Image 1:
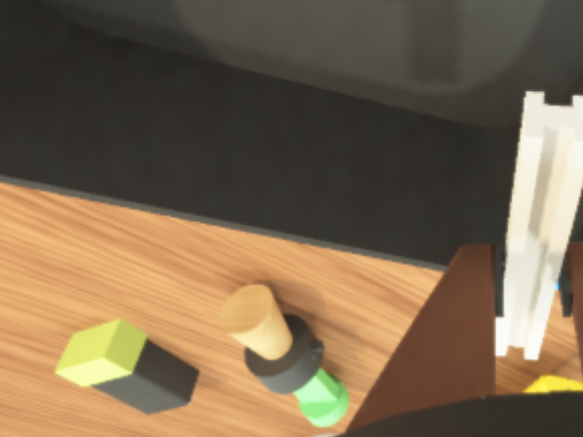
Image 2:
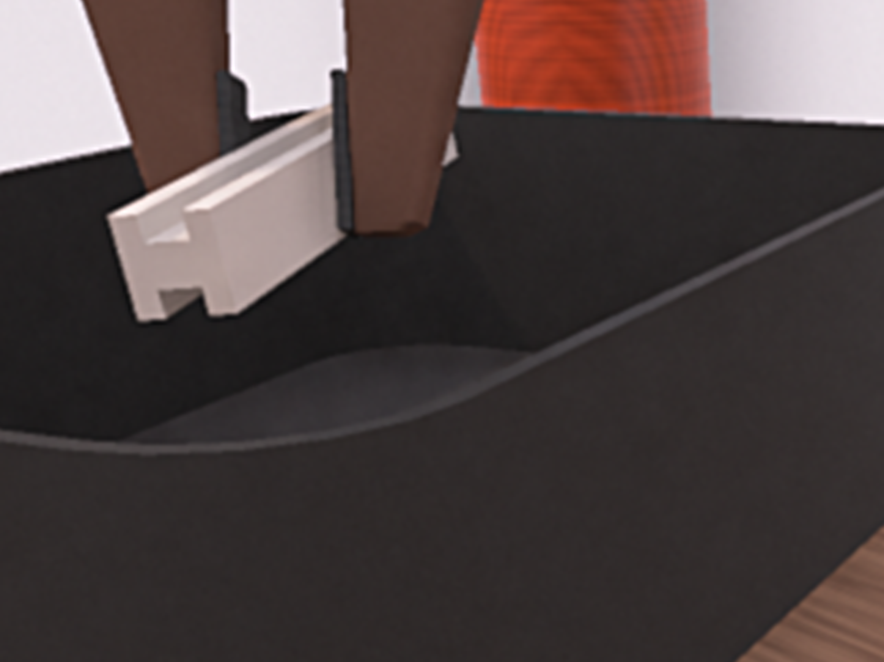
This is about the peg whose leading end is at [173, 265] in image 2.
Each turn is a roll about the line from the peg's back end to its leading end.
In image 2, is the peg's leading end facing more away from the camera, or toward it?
toward
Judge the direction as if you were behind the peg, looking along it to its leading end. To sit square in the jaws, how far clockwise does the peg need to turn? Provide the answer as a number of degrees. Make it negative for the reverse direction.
-5
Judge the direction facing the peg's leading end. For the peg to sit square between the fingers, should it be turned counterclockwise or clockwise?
clockwise
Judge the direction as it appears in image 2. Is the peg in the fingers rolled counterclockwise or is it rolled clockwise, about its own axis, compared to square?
counterclockwise
